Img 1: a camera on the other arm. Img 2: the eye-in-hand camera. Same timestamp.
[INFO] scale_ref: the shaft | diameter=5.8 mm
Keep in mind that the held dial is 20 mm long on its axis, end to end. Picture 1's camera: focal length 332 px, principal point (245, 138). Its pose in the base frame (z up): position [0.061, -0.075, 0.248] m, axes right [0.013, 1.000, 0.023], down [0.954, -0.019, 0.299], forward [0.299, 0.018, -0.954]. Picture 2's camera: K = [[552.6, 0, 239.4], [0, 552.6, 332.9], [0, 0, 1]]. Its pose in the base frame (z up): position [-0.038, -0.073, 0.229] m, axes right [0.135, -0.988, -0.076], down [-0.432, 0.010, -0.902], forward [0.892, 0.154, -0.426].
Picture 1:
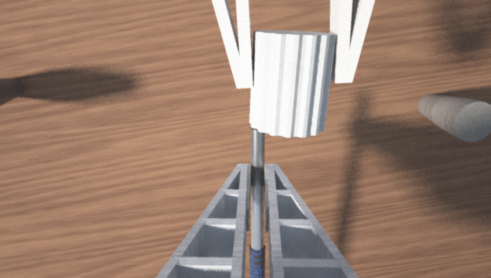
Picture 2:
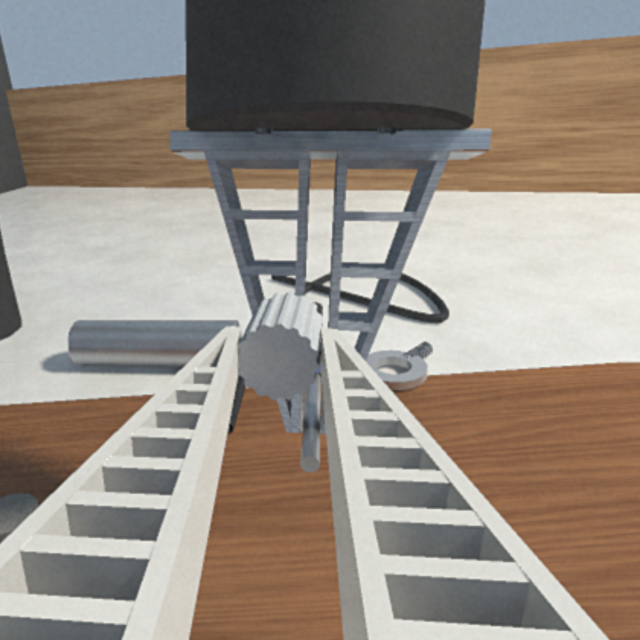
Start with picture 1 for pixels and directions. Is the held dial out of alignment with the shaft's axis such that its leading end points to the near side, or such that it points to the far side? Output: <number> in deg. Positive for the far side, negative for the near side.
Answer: 0
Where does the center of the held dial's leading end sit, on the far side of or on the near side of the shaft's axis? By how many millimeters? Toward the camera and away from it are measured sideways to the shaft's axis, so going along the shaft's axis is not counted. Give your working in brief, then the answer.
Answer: Picture 1: leading end at (286, 124), shaft at (257, 127)
Picture 2: leading end at (287, 326), shaft at (309, 464)
Let g be the gap along the axis, d the offset away from picture 1's camera, and s the offset to the right in picture 1
s ≈ 8.5 mm
In picture 1 it looks 0.7 mm out along the axis: 0.94 g + 0.33 d - 0.01 s = 0.7
In picture 2 it looks -31.2 mm out along the axis: 0.58 g + 0.82 d - 0.03 s = -31.2
Solving: g = 18.7 mm, d = -51.0 mm
Final answer: near side, 51.0 mm
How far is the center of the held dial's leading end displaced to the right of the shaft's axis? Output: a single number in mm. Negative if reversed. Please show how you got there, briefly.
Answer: Leading end at (286, 124), shaft at (257, 127)
Gap along the axis ≈ 18.7 mm
Pushed straight on, it lands at (284, 195)
Its miss has a component of 26.4 px right
Scale that way ≈ 3.1 px/mm
Offset = 26.4 / 3.1 = 8.5 mm
Final answer: 8.5
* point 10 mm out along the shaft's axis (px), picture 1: (257, 103)
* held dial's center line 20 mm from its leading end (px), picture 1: (294, 33)
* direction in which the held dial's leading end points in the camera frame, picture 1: [-0.03, 0.93, 0.36]
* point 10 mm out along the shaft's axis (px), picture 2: (309, 485)
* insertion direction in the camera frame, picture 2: [0.14, -0.37, 0.92]
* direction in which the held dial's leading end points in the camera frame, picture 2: [0.18, -0.38, 0.91]
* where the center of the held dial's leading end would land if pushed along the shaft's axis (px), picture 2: (291, 301)
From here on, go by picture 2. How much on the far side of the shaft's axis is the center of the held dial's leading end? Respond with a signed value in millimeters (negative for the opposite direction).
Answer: -51.0
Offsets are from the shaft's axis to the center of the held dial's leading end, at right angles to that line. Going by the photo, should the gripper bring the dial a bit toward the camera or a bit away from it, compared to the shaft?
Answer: A bit away from the camera, 51.0 mm.
